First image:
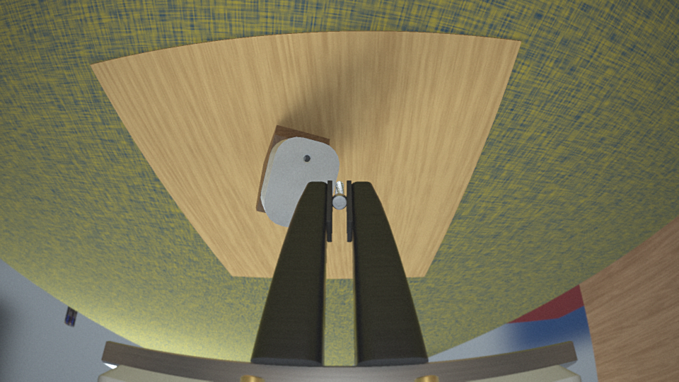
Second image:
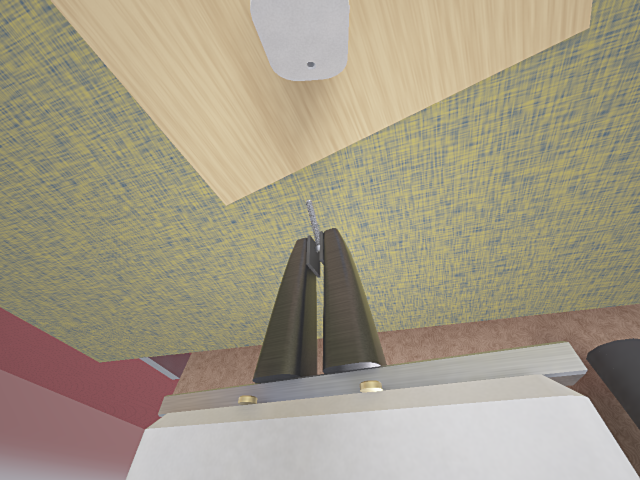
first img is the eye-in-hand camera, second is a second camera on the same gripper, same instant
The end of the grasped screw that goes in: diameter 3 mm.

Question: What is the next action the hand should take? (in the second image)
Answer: Swing the grasped screw's back end 12° to the left and 13° away from the viewer, pivoting on its tip. Shift the grasped screw 2 mm to the right and 8 mm away from the viewer. Then slide it straight in.
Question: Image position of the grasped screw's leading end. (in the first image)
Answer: [339, 184]
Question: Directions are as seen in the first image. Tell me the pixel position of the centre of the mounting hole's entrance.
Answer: [307, 158]
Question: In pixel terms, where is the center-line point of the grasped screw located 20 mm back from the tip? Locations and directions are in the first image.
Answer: [339, 199]
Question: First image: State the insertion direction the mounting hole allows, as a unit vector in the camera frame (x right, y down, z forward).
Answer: [-0.28, -0.11, 0.95]
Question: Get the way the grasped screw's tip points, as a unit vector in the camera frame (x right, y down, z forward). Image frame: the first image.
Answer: [0.00, -0.24, 0.97]
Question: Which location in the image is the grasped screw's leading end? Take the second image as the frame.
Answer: [308, 201]
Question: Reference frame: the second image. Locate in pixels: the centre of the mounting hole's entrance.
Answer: [310, 65]
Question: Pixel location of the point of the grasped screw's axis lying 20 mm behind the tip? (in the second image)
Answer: [319, 244]
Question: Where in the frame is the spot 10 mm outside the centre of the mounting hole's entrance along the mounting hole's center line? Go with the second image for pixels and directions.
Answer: [311, 86]
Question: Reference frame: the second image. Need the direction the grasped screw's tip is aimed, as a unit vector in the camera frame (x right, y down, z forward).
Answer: [-0.23, -0.95, 0.22]
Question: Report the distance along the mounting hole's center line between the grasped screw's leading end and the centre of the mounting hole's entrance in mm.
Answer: 66 mm
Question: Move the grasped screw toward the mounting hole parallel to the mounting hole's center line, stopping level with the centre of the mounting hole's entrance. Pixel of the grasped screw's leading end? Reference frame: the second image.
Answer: [305, 53]
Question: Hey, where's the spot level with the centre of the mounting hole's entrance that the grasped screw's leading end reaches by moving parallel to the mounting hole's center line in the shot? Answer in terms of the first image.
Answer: [305, 173]
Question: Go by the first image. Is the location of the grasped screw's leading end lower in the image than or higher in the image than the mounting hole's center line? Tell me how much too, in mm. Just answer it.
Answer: lower, 8 mm
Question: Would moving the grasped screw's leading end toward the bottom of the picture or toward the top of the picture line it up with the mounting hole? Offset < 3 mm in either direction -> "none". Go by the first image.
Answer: up
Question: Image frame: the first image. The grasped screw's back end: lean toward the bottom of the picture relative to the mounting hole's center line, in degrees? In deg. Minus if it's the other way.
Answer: 7
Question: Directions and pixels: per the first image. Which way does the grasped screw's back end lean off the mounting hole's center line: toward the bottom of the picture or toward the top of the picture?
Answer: down
